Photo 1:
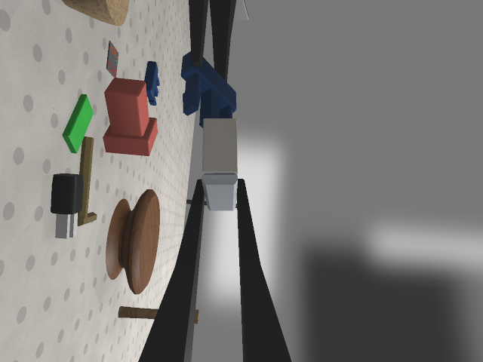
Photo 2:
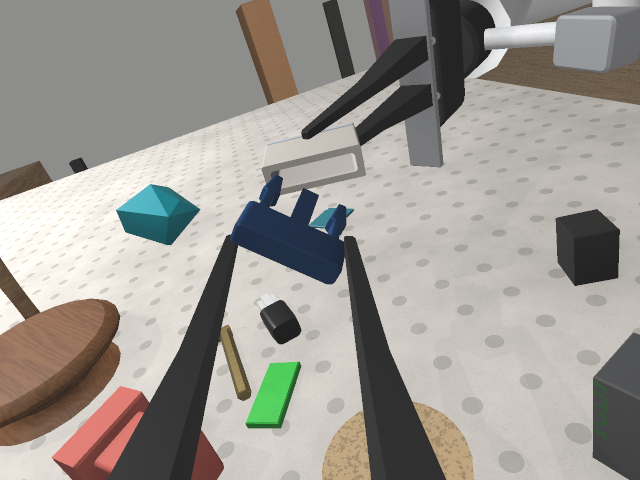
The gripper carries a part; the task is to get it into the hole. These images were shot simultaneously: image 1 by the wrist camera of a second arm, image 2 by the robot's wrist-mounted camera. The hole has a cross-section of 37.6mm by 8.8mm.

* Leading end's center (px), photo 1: x=209, y=126
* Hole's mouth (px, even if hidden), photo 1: x=221, y=141
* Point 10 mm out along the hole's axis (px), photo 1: x=221, y=123
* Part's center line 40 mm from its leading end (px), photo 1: x=210, y=76
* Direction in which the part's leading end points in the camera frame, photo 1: [0.03, 0.84, -0.54]
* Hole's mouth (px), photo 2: x=314, y=171
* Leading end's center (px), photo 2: x=308, y=197
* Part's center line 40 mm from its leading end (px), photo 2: x=285, y=255
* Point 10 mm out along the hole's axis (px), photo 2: x=314, y=181
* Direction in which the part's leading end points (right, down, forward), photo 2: [0.17, -0.58, 0.80]
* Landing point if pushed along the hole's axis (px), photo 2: x=307, y=186
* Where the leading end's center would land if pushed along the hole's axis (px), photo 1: x=209, y=145

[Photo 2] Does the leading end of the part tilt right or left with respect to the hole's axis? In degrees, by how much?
Right, 12°

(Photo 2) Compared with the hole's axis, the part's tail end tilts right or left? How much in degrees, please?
Left, 12°

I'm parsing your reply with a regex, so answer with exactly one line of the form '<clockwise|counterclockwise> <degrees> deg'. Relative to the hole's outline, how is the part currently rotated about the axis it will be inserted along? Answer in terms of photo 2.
clockwise 37 deg

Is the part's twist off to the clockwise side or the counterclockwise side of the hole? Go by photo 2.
clockwise

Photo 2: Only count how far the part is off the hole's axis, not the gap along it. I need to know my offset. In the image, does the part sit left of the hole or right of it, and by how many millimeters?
Left of it, 2.9 mm

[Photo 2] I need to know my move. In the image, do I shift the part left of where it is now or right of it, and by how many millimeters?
Right of it, 2.9 mm

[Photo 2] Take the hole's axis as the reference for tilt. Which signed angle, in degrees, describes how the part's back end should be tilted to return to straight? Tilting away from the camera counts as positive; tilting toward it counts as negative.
-3°

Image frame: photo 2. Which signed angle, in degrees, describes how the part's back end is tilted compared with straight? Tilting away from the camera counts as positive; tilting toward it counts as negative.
+3°

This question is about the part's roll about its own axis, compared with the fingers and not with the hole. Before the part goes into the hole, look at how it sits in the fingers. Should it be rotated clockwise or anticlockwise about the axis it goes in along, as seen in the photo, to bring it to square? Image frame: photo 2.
It should be rotated anticlockwise.

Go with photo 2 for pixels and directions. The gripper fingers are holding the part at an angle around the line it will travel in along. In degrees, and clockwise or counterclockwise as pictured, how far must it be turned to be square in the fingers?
21 degrees, counterclockwise

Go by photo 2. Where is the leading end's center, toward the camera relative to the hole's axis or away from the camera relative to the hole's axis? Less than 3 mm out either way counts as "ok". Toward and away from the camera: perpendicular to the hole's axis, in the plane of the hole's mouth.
Away

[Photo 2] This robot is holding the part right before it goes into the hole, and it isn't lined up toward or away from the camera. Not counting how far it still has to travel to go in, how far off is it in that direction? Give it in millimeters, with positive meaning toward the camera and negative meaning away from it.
-7.1 mm
